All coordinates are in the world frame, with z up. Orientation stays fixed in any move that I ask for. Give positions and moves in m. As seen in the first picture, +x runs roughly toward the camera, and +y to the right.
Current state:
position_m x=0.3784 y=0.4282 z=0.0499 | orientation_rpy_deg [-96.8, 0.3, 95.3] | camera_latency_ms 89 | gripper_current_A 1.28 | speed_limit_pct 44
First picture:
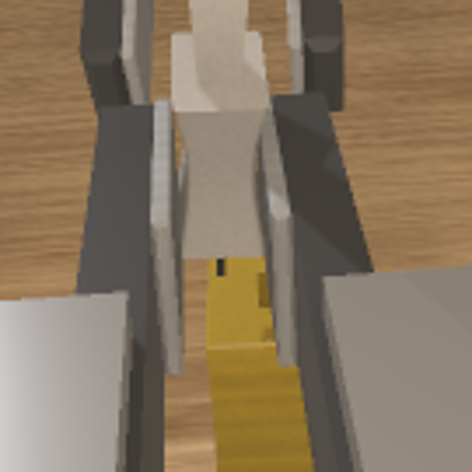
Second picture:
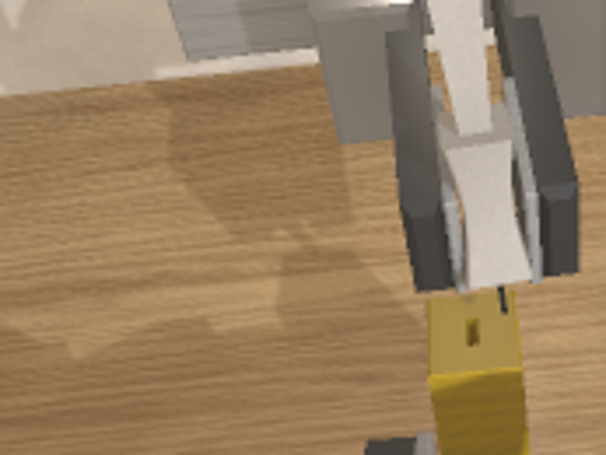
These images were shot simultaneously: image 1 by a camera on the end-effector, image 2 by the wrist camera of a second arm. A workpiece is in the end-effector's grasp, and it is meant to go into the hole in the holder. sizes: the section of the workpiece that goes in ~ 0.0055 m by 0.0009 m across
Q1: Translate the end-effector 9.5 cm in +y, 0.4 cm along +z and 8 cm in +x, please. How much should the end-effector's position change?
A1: x=0.0800 y=0.0950 z=0.0040
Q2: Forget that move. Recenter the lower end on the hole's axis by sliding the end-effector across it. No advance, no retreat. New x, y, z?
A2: x=0.3783 y=0.4333 z=0.0499
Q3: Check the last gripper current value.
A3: 1.28 A
